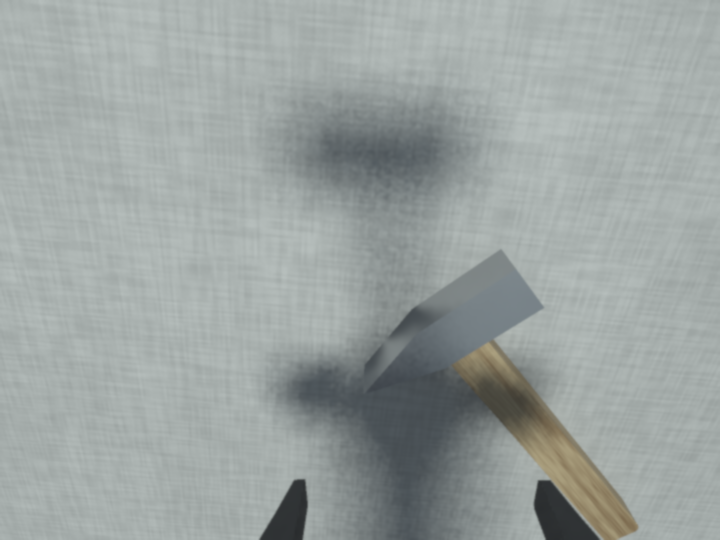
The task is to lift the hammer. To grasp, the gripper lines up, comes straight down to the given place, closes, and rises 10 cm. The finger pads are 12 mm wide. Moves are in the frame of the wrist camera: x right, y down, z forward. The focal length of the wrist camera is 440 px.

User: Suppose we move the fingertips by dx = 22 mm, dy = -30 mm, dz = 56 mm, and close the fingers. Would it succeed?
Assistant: No.
